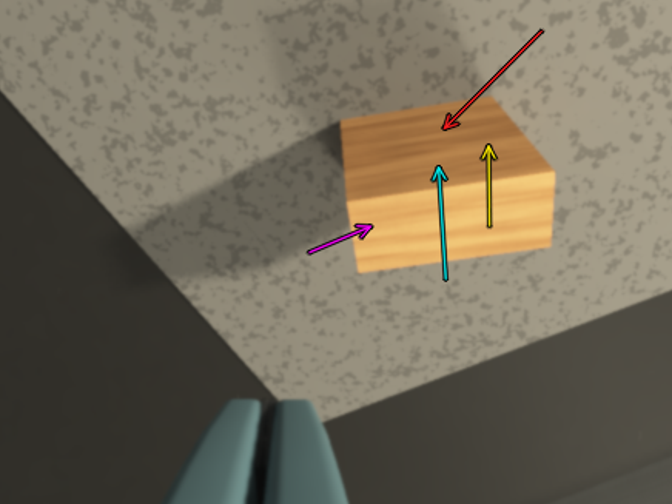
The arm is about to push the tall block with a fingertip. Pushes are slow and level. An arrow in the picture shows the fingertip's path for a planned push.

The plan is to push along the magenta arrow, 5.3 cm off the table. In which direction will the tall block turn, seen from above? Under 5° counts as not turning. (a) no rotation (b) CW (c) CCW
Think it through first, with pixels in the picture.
The push goes from (309, 252) to (370, 226).
In the picture, it goes mostly right.
The center of mass is at (432, 175). Projected to the push's height, it's at (440, 197).
The push's line passes through the center of mass.
Pushing right, through the center of mass, slides it with almost no turn.
Answer: a
